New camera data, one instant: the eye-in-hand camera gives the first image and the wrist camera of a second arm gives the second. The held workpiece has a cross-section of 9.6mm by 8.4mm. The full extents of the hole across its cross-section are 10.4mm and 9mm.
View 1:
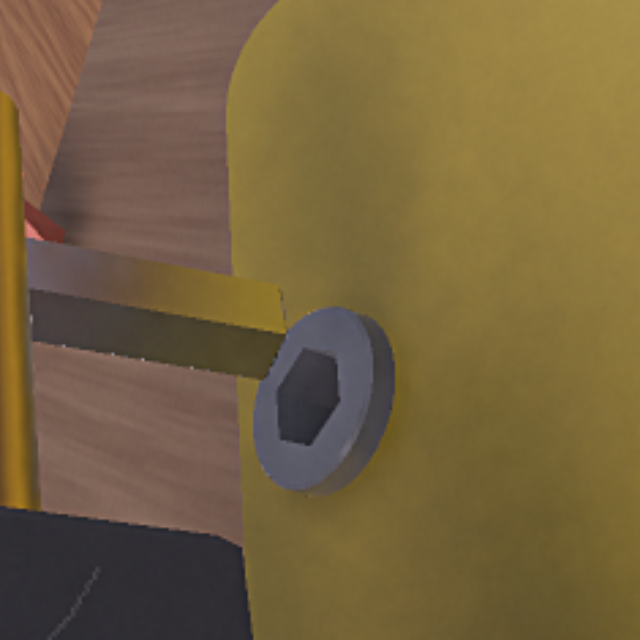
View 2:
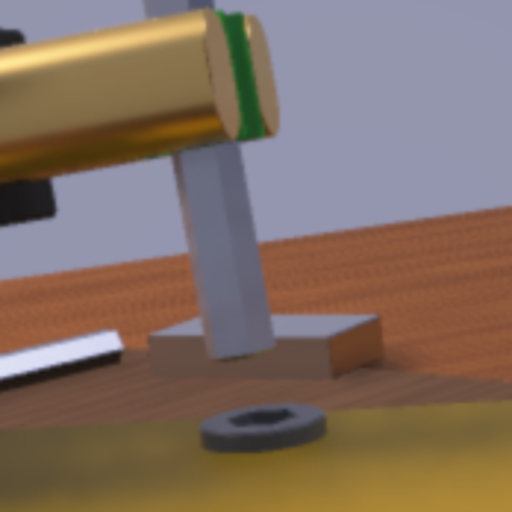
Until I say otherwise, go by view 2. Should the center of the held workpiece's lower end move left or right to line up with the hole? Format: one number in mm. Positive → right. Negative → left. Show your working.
Tip at [242, 356], hole at [261, 417]
Gap along the axis ≈ 10.2 mm
Pushed straight in, it lands at [251, 429]
Its miss has a component of 12.2 px left
Scale that way ≈ 7.28 px/mm
Offset = 12.2 / 7.28 = 1.7 mm
=> 1.7
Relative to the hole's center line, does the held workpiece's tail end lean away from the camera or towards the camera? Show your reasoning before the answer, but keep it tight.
If it were straight, the held workpiece would be seen about 79° from end-on
It's seen about 86° from end-on
Its tail end leans 86 - 79 = 7° away from the camera, so its tip points towards the camera
=> Away
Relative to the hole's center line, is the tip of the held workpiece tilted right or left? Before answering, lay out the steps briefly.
Tip at [242, 356]
30 mm back along its center line: [202, 136]
If it were straight, that would be at [217, 135]
The difference has a component of 14.9 px left
At about 7.52 px/mm, that's 14.9 / 7.52 = 2.0 mm
Its tail end leans asin(2.0 / 30) = 4° that way, so its tip points right
=> Right
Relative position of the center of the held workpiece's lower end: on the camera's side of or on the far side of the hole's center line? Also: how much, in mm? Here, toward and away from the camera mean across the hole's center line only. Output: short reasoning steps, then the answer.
View 2: tip at [242, 356], hole at [261, 417]
View 1: tip at [262, 332], hole at [307, 396]
Let g be the gap along the axis, d the offset away from view 2's camera, and s the offset to the right in view 2
s ≈ -1.7 mm
In view 2 it looks 8.5 mm out along the axis: 0.98 g + 0.21 d = 8.5
In view 1 it looks -4.1 mm across the axis (down is positive): 0.76 d - 0.65 s = -4.1
Solving: g = 10.1 mm, d = -6.8 mm
=> 6.8 mm to the camera's side
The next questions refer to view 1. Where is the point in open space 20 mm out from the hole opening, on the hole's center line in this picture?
[124, 337]
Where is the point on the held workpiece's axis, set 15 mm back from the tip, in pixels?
[109, 304]
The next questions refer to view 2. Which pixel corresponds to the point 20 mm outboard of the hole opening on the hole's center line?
[246, 276]
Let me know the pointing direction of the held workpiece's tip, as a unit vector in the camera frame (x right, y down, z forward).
[0.17, 0.98, 0.09]
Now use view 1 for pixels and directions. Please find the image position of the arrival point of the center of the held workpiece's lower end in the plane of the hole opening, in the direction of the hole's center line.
[356, 363]
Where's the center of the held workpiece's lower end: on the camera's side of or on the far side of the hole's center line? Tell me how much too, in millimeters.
5.7 mm to the camera's side
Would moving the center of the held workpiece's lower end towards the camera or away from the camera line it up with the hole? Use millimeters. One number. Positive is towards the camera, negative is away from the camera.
-5.7
